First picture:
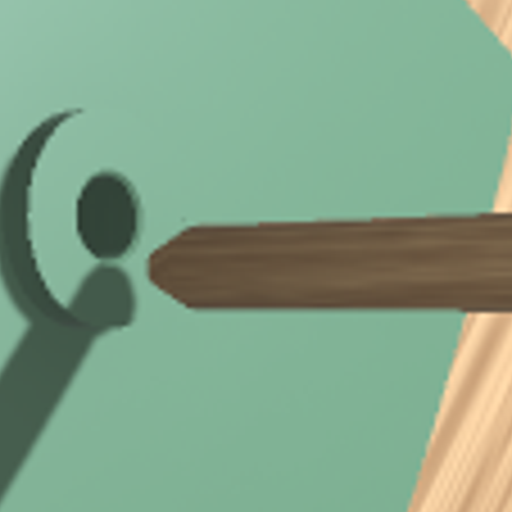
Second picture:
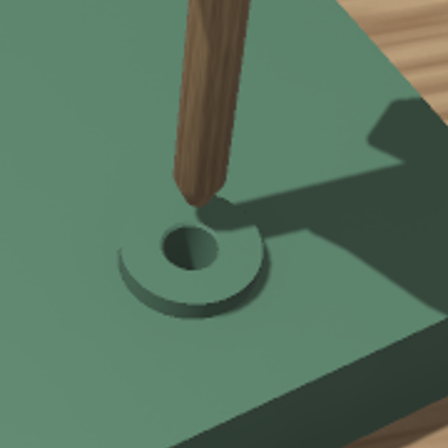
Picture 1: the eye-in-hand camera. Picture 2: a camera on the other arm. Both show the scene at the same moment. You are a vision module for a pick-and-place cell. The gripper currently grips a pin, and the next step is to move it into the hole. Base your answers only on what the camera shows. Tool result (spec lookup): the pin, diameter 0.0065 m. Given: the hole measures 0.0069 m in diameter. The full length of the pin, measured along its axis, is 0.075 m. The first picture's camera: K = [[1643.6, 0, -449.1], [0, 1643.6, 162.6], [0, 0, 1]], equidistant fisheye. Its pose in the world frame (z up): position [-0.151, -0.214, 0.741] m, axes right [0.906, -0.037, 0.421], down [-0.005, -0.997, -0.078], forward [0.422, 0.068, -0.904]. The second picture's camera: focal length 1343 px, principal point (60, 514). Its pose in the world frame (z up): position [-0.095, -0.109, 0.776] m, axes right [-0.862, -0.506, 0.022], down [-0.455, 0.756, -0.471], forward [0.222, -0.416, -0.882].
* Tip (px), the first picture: (158, 267)
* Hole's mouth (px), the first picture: (110, 217)
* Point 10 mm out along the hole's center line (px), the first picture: (200, 210)
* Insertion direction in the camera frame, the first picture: [-0.42, 0.08, 0.90]
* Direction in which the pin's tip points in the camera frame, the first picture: [-0.46, 0.06, 0.88]
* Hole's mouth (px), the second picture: (191, 245)
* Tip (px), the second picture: (197, 198)
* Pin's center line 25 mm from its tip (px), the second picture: (216, 31)
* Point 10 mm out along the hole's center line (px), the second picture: (200, 190)
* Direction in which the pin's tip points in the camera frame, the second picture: [0.01, 0.51, 0.86]
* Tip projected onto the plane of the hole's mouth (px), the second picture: (194, 217)
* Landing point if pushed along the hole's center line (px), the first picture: (128, 269)

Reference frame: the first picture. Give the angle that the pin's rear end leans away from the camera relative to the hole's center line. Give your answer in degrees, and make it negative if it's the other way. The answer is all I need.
3

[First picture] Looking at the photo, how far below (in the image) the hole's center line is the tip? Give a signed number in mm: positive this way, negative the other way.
4.2

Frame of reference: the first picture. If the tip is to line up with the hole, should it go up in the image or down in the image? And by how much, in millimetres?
Up, 4.2 mm

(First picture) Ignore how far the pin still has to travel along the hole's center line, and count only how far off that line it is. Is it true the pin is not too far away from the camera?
No

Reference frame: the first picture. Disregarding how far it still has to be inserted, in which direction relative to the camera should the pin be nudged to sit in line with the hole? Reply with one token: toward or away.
toward
